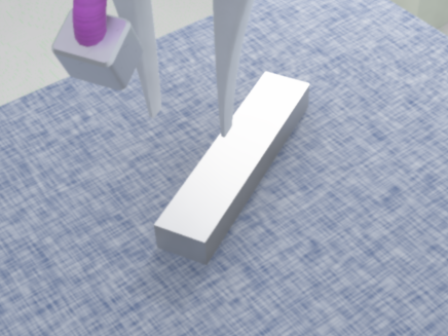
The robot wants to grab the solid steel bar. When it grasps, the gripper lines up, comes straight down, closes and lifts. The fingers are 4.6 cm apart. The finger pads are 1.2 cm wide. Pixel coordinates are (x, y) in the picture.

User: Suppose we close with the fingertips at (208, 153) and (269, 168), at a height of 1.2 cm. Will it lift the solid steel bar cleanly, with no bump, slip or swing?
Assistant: Yes.
